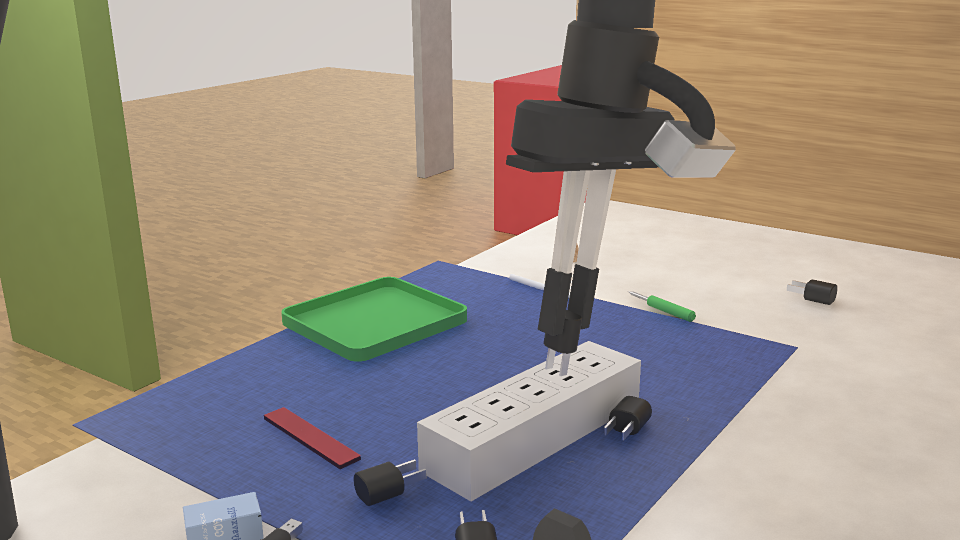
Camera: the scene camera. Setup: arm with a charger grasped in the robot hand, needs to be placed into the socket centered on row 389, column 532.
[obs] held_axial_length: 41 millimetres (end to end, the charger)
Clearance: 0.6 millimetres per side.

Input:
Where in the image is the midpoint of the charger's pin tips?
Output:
(555, 372)
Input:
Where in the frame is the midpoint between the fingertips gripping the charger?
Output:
(563, 328)
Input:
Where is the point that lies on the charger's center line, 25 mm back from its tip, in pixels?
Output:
(561, 337)
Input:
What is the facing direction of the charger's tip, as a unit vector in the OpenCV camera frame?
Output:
[-0.13, 0.95, 0.27]
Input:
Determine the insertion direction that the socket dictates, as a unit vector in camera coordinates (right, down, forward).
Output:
[0.01, 0.94, 0.34]
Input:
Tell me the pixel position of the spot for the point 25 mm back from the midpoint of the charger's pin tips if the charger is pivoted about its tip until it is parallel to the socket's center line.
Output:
(556, 337)
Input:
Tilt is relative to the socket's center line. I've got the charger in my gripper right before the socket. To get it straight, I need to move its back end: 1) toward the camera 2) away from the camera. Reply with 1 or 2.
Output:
1
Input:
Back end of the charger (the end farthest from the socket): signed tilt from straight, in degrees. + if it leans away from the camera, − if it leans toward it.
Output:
5°
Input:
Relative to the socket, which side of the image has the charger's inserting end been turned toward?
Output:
Left
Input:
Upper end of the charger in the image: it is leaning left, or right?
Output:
right
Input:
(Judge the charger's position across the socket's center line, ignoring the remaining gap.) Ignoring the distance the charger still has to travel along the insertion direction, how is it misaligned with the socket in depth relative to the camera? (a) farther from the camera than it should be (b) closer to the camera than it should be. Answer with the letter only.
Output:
a
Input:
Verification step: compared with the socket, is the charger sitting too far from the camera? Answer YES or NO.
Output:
YES
